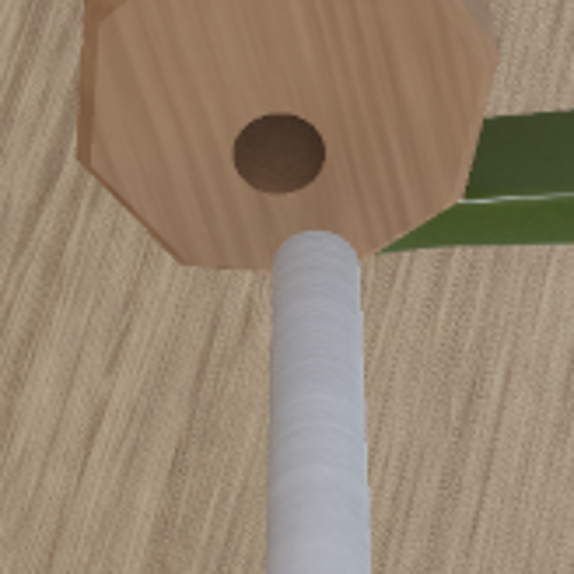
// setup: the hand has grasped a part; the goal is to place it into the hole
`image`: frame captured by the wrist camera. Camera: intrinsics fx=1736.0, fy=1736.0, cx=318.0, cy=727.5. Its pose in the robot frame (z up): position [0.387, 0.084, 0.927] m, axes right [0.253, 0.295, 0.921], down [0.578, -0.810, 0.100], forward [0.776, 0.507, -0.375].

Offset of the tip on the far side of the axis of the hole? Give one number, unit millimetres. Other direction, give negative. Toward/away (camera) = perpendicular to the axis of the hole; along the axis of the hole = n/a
7.1
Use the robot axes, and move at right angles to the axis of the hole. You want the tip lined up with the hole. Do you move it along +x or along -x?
-x
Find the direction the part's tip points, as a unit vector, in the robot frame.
[0.10, 0.94, -0.33]
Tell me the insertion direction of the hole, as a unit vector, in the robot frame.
[0.00, 0.93, -0.36]
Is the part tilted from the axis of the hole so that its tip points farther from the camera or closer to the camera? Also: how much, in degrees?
5.6 deg farther
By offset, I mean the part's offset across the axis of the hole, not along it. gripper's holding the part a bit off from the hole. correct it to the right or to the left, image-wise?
to the left
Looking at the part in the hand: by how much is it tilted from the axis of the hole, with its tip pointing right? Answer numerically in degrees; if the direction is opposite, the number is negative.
2.4
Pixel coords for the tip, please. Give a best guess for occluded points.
(315,269)
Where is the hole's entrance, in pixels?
(279,154)
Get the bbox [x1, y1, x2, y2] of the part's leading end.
[272, 230, 359, 306]
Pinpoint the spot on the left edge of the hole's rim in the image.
(232,158)
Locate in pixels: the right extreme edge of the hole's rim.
(325,151)
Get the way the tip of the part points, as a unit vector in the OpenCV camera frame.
[-0.01, -0.73, 0.68]
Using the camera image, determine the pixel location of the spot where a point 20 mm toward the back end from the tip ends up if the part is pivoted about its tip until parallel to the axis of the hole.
(329,428)
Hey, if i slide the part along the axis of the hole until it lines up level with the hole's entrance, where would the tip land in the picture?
(311,221)
